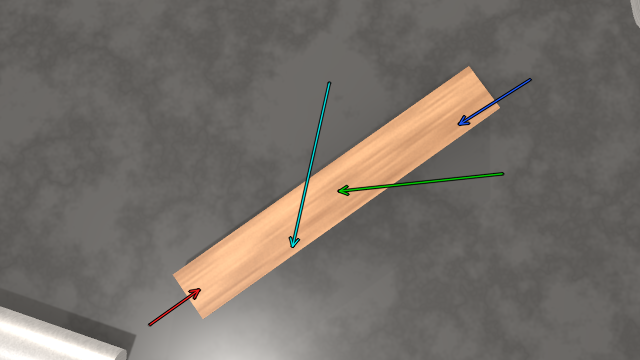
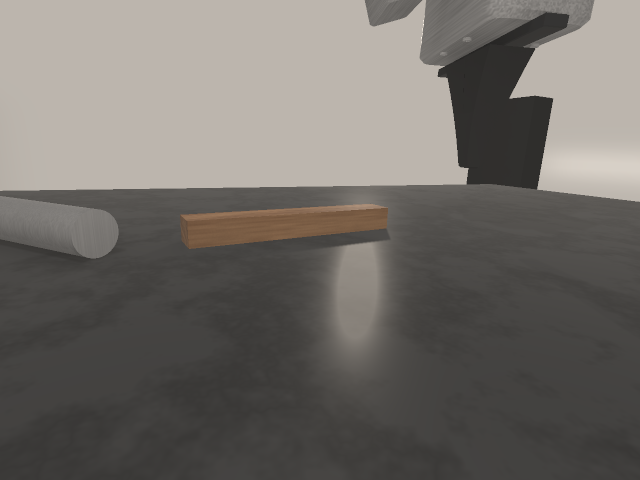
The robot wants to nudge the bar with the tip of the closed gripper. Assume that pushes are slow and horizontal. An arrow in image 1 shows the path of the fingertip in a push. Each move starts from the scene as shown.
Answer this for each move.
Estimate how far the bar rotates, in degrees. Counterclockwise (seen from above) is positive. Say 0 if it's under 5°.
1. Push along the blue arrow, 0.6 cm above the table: 0
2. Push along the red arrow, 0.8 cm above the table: 0
